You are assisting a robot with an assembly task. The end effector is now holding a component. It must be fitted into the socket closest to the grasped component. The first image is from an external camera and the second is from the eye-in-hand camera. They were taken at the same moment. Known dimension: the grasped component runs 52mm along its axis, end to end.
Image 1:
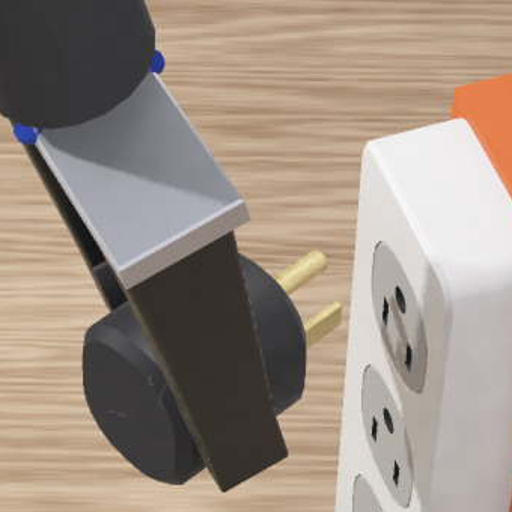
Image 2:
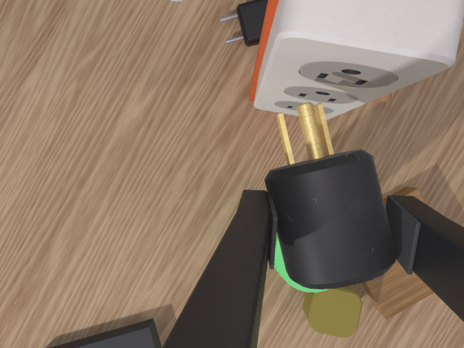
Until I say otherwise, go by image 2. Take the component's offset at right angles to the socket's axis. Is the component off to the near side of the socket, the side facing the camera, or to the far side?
near

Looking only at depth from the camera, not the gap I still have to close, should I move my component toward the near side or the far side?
Toward the far side.

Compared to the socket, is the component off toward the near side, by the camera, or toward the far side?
Toward the near side, 5.5 mm.

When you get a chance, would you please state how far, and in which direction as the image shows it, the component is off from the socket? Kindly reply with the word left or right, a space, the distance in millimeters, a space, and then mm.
left 11.9 mm

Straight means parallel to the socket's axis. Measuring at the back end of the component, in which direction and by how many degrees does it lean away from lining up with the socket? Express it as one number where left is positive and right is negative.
-23.1°
